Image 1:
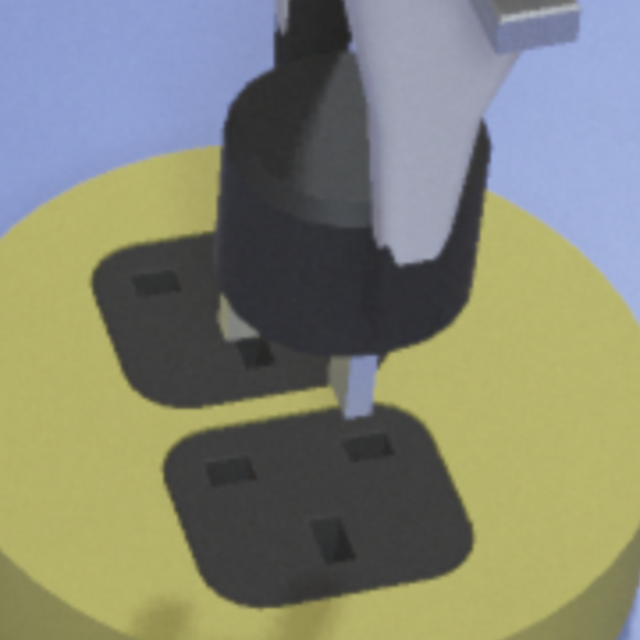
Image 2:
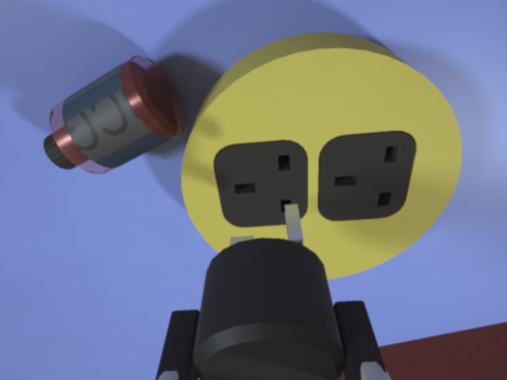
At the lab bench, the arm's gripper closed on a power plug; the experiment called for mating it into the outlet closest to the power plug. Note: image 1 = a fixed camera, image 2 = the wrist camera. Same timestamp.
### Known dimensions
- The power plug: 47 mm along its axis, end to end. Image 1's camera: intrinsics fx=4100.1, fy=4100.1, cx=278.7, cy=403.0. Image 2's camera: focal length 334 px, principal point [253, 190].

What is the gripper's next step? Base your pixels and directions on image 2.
It's lined up and straight, so guide it straight in.
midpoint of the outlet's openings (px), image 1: [317, 502]
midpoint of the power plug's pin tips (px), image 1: [333, 363]
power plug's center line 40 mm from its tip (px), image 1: [355, 161]
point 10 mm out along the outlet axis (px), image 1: [322, 456]
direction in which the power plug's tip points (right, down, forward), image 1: [-0.06, 0.69, 0.72]
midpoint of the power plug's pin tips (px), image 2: [264, 238]
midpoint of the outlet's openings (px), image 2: [262, 187]
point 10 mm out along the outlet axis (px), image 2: [263, 202]
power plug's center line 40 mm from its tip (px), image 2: [268, 350]
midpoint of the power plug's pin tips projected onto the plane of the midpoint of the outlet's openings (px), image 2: [262, 188]
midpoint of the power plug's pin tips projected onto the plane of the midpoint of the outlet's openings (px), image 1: [318, 502]
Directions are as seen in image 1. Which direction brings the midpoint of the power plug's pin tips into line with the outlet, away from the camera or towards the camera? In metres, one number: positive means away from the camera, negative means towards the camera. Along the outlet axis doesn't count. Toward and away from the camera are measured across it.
-0.0001
